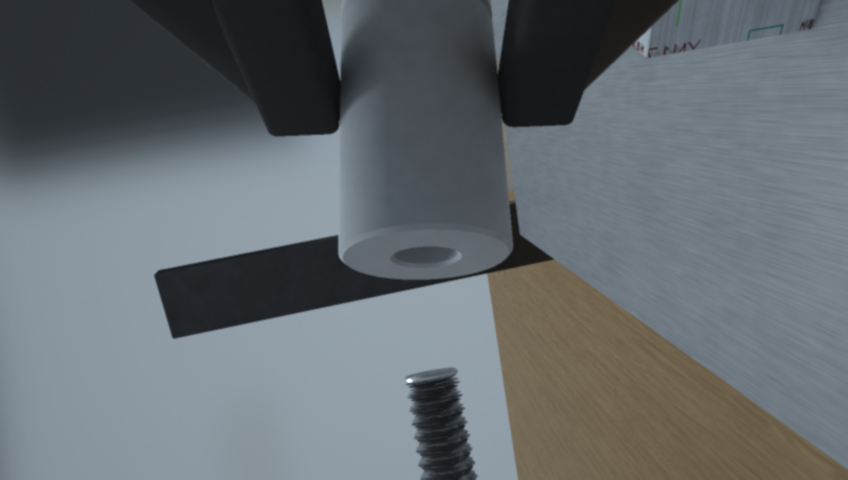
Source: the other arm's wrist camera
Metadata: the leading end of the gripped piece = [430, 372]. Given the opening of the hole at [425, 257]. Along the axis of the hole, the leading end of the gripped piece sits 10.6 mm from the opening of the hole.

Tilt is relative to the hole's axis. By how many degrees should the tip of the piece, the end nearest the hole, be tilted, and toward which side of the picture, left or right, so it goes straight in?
8° to the right
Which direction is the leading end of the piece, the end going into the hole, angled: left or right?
left
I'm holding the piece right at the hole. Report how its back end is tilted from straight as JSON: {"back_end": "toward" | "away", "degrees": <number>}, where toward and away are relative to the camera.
{"back_end": "away", "degrees": 11}
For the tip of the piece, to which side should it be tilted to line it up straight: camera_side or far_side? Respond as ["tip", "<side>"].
["tip", "far_side"]
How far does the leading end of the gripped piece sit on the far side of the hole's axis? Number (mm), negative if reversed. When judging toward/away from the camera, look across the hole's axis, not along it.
0
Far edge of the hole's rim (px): [426, 266]
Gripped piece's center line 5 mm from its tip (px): [440, 429]
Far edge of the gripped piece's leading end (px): [429, 370]
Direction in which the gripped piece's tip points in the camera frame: [-0.17, -0.97, 0.15]
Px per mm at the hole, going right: 10.6
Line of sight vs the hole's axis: 73 deg
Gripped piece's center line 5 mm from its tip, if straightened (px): [432, 431]
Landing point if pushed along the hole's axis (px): [426, 258]
